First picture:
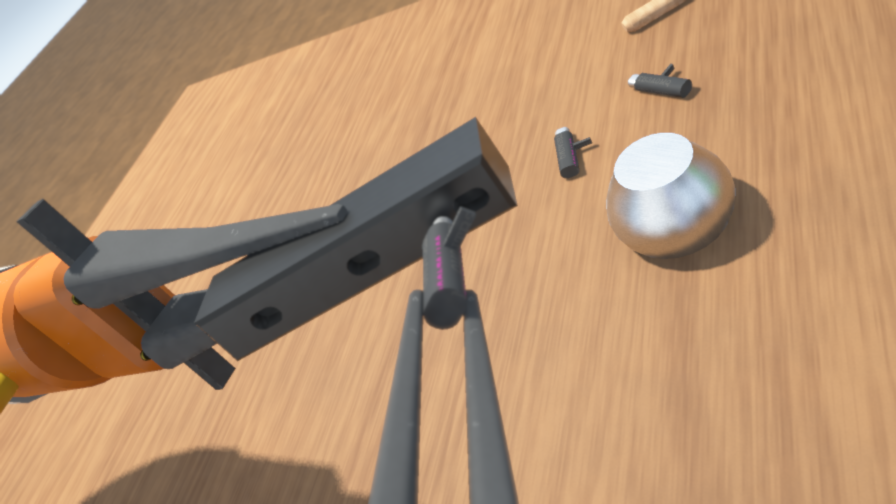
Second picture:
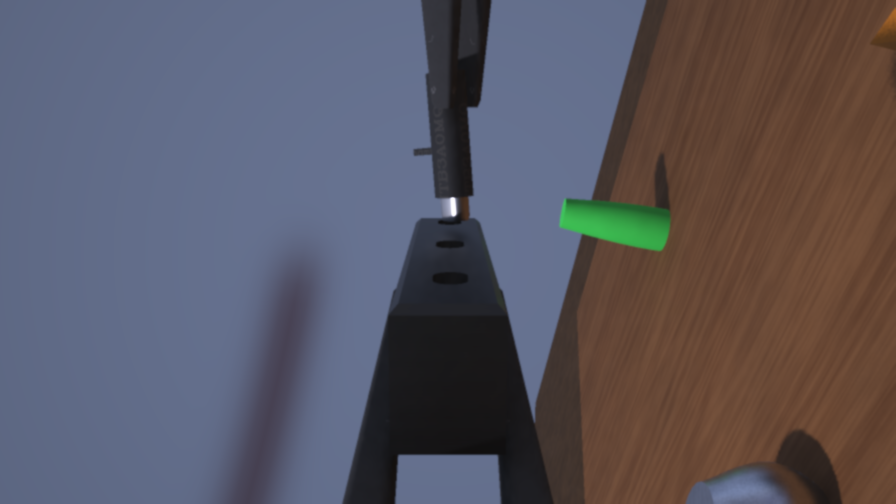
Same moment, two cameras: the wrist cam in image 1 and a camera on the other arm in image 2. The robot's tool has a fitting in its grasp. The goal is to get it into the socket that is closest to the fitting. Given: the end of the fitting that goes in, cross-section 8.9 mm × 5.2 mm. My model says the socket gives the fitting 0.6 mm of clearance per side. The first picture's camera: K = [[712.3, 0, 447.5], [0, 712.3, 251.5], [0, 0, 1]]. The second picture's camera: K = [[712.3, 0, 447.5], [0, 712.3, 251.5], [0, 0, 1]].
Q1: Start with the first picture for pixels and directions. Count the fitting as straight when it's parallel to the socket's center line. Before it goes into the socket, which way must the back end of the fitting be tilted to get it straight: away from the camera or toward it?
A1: The back end must be tilted 5.2° away from the camera.

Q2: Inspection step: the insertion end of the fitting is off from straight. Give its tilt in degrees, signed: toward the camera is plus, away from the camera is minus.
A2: -5.2°

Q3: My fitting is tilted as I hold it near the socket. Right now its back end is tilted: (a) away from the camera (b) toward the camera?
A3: b

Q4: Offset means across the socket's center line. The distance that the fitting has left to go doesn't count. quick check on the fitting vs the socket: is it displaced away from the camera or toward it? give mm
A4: away from the camera, 6.5 mm

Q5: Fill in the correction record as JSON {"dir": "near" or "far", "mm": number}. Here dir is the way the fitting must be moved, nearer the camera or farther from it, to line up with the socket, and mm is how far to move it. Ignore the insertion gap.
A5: {"dir": "near", "mm": 6.5}

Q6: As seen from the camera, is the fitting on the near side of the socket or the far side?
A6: far

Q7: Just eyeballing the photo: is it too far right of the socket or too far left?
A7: It's too far left.

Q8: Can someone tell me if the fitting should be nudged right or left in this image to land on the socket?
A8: It should be nudged right.

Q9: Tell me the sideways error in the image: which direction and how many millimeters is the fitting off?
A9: Left, 8.6 mm

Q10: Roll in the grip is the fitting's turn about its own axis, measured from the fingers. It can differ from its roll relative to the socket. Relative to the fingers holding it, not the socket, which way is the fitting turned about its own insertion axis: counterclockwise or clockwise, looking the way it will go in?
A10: Clockwise

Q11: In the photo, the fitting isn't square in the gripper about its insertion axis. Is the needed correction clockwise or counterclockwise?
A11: Counterclockwise

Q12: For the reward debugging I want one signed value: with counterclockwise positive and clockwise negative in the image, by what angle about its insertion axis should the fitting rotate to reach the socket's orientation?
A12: -34.2°

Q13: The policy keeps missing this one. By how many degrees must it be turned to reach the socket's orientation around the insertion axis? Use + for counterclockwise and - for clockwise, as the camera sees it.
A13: -34.2°

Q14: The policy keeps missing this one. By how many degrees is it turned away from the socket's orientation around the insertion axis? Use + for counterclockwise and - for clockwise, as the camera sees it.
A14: 34.2°
